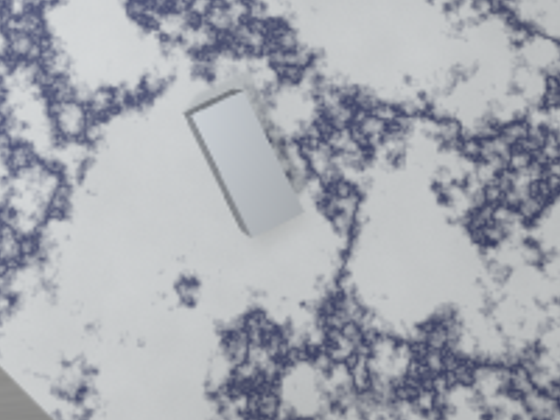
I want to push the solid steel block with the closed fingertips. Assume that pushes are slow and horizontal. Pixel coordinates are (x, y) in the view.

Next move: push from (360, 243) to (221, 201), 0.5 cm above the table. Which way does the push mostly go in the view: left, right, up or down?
left

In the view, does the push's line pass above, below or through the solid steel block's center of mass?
Below it

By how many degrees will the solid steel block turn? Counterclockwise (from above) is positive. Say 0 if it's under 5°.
-31
